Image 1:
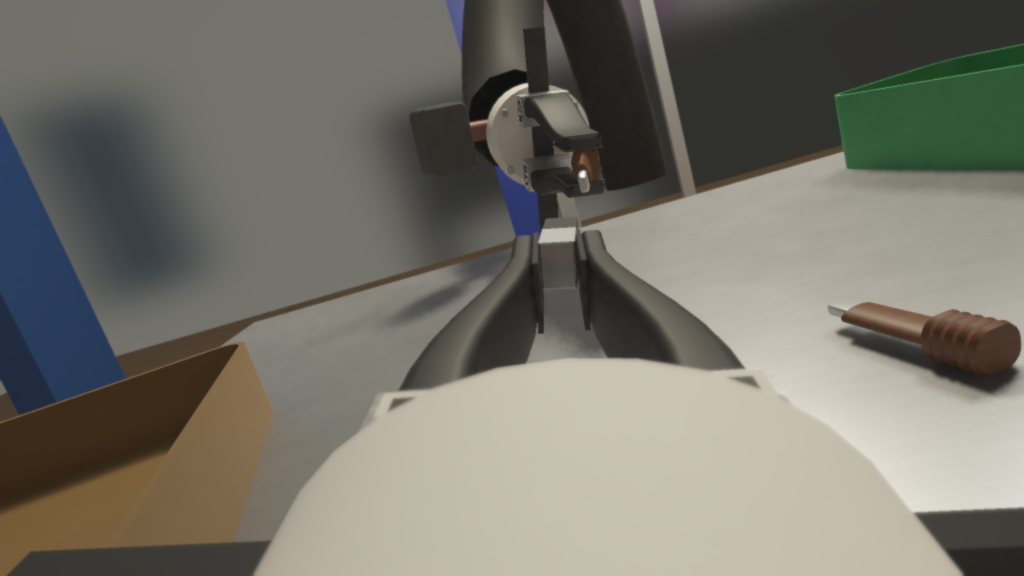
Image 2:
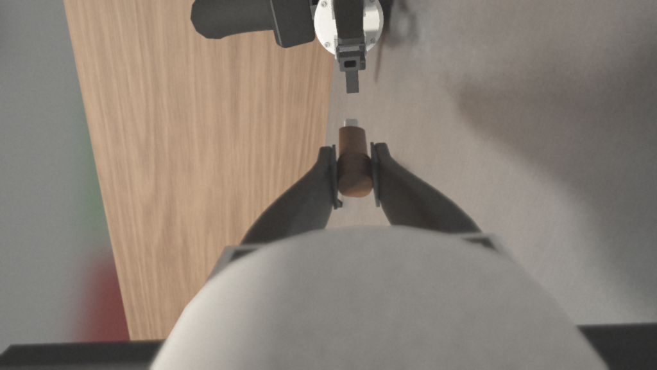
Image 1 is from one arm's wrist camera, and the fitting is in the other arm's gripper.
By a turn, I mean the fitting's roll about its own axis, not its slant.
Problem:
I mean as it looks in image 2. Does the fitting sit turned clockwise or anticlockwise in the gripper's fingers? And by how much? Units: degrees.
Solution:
Clockwise, 9°
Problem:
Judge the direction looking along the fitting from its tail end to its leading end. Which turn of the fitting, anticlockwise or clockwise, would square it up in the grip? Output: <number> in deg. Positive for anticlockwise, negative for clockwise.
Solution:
+9
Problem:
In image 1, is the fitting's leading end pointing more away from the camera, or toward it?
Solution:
Toward
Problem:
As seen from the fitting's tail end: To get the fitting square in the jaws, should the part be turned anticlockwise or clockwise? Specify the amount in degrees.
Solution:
Anticlockwise, 9°
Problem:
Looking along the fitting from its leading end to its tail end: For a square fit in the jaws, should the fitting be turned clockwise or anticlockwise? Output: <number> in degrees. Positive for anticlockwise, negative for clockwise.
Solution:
-9
